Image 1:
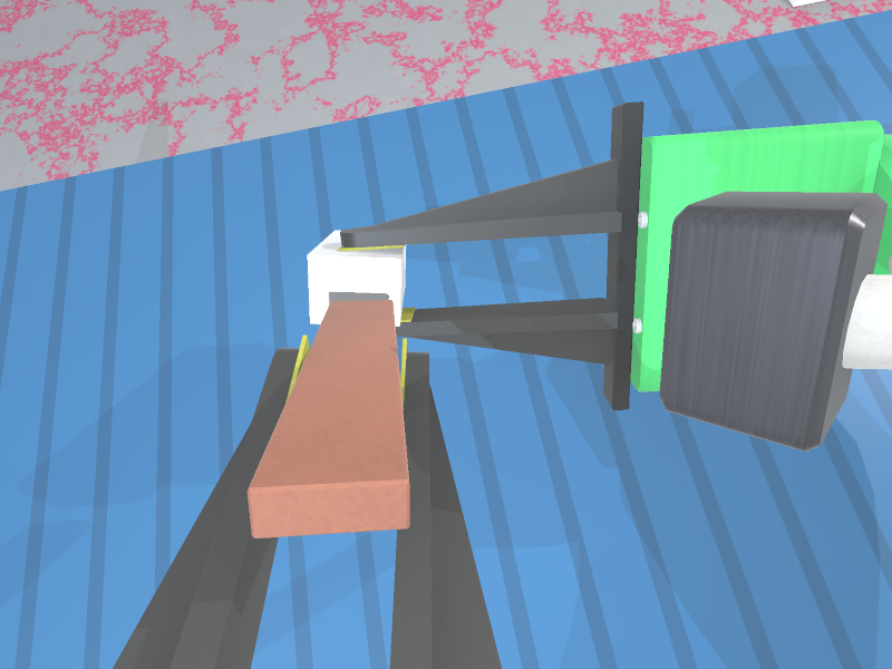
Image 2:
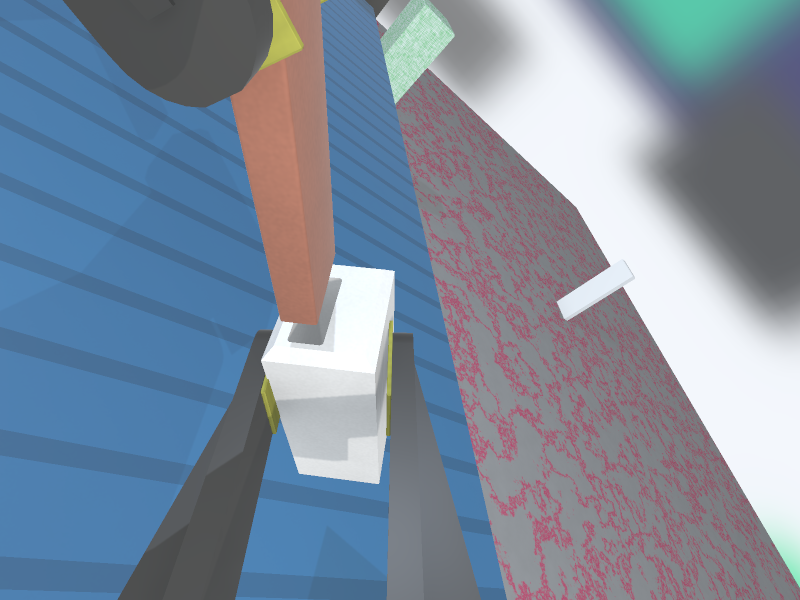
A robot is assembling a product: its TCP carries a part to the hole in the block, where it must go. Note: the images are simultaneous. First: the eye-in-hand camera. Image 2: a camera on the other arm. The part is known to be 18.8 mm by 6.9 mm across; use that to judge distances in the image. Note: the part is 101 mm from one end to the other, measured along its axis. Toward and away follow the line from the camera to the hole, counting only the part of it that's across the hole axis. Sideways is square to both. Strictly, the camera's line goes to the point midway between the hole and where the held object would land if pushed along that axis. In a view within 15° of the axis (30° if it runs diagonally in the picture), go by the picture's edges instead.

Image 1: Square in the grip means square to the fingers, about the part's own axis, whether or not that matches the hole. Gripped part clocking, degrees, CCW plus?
+2°

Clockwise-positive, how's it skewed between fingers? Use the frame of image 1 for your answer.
-2°

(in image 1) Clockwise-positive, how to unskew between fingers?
+2°

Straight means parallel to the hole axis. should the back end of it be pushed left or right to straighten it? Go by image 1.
left

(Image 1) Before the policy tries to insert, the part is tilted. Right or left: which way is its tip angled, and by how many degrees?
Left, 3 degrees

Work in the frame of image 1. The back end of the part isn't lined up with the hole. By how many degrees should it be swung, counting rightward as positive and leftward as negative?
-3°

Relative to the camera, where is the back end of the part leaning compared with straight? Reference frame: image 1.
Toward the camera

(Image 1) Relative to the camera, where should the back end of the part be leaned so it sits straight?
Away from the camera

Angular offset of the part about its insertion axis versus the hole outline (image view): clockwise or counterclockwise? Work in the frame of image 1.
counterclockwise

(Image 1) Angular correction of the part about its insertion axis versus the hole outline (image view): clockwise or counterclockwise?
clockwise

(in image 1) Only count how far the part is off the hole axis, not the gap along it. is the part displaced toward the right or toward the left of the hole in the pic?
toward the right

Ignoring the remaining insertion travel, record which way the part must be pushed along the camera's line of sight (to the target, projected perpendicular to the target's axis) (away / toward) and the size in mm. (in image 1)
Away, 0.9 mm

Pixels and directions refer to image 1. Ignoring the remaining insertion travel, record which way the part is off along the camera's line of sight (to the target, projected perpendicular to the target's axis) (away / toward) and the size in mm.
Toward, 0.9 mm

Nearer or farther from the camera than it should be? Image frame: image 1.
nearer
